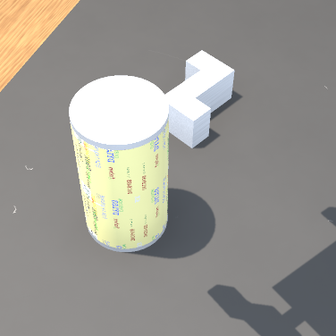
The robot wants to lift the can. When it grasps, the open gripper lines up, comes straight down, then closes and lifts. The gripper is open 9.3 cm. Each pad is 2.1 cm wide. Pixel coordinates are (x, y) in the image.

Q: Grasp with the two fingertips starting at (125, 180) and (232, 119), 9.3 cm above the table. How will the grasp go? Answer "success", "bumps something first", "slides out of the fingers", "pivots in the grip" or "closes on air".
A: bumps something first
